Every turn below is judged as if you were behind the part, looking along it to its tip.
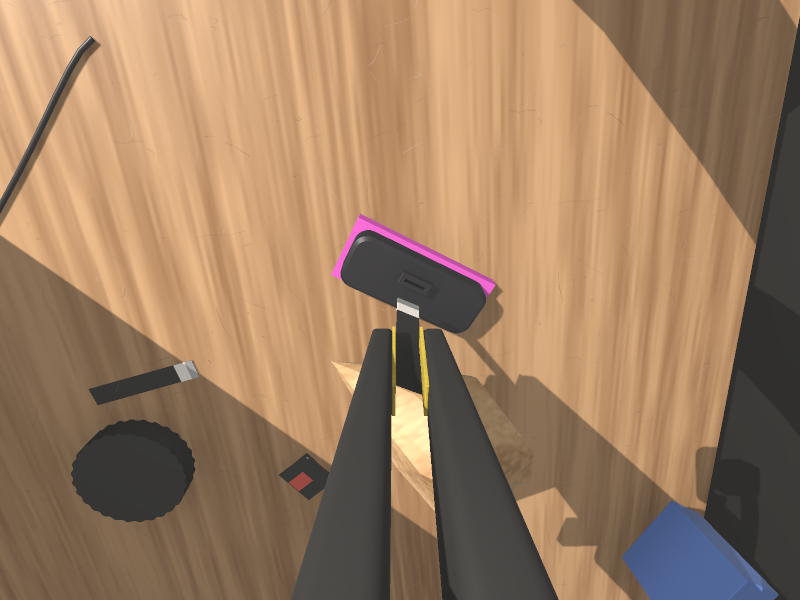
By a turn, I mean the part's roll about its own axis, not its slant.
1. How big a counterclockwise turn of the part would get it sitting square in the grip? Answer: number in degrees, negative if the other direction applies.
24
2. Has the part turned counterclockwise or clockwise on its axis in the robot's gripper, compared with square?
clockwise
